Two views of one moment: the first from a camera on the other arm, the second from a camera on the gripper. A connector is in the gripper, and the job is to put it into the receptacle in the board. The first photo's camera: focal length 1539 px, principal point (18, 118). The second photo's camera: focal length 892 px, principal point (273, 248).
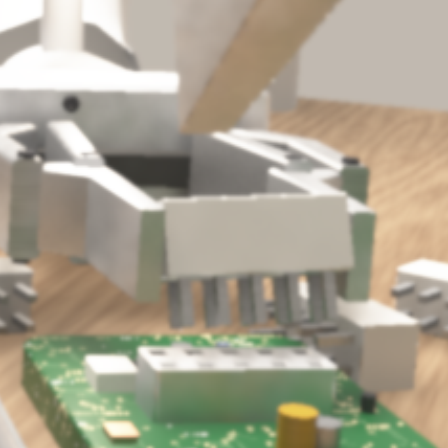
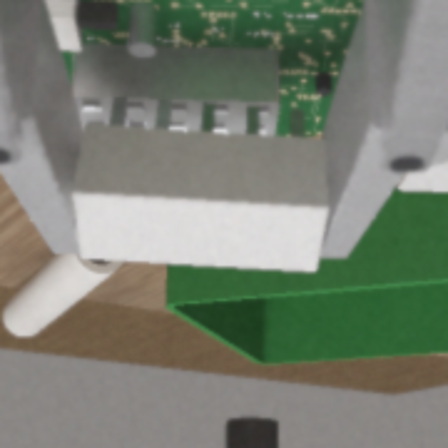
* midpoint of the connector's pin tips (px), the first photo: (253, 324)
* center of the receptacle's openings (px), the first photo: (236, 357)
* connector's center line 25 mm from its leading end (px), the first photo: (243, 208)
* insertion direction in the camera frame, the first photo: [-0.05, 0.99, 0.14]
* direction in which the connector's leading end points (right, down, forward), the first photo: [0.06, 0.98, -0.19]
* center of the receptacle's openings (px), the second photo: (177, 117)
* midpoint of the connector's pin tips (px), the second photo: (208, 123)
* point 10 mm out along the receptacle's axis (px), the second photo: (176, 165)
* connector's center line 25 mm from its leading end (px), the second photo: (200, 228)
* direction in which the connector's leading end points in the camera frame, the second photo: [0.01, -0.79, 0.62]
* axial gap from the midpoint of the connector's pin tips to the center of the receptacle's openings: 4.9 mm
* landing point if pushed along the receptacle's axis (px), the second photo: (209, 99)
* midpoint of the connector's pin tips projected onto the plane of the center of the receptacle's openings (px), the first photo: (252, 346)
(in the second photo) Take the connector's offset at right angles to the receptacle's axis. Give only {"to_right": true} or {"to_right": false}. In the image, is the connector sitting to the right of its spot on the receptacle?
{"to_right": true}
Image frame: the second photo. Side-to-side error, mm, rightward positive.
6.0 mm
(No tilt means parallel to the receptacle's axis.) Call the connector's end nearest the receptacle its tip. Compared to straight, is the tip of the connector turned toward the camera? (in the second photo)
No
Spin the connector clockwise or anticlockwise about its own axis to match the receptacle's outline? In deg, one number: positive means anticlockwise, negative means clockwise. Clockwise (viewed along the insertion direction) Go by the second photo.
0.0
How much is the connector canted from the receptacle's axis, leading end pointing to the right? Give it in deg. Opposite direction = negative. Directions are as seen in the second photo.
3.0
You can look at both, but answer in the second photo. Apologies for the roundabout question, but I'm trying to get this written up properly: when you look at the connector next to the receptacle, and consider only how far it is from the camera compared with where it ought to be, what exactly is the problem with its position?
It's too close to the camera
